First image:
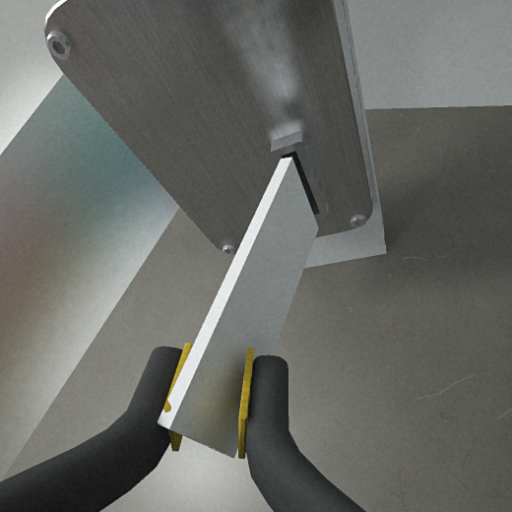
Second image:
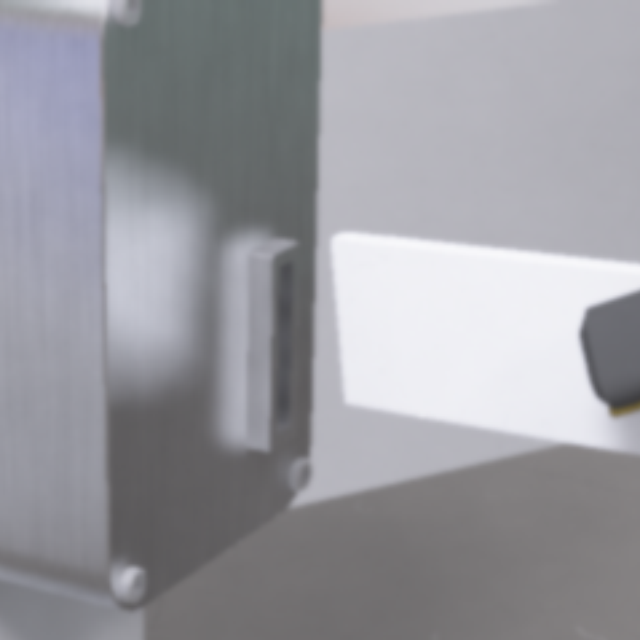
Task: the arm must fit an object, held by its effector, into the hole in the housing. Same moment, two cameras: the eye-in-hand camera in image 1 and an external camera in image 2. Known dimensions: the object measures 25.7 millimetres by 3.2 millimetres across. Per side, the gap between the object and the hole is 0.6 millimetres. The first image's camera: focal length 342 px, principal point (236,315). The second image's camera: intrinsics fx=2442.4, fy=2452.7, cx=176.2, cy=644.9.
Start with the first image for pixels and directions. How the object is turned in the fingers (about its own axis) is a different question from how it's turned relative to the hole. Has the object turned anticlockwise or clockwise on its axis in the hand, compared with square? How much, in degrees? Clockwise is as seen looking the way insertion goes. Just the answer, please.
Anticlockwise, 25°

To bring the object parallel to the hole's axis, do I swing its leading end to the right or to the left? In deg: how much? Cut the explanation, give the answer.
Left, 16°

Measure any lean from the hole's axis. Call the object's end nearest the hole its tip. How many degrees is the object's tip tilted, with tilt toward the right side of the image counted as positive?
16°

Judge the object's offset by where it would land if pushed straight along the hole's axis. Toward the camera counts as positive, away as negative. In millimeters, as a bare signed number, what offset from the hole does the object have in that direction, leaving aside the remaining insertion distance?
6.0

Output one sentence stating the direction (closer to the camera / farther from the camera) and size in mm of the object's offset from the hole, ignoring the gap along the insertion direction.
The object is 6.0 mm closer to the camera.

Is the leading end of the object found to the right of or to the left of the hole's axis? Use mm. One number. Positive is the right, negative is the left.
-0.2

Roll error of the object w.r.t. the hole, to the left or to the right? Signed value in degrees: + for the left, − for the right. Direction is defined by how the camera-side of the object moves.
1
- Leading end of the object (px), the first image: (301,196)
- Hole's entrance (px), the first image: (302,187)
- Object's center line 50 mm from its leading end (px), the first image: (236,354)
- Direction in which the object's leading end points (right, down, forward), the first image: [0.37, -0.85, 0.38]
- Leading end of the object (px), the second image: (344,318)
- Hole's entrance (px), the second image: (284,348)
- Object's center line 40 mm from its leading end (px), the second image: (553,348)
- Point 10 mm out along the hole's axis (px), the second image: (342,358)
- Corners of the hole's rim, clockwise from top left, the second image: (279,267), (293,259), (290,426), (276,434)
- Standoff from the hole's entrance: 9.4 mm
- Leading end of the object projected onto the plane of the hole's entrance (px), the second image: (290,309)
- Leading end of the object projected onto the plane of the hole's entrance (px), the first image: (301,171)

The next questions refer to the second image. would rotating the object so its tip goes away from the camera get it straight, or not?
no

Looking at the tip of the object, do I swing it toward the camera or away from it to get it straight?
Toward
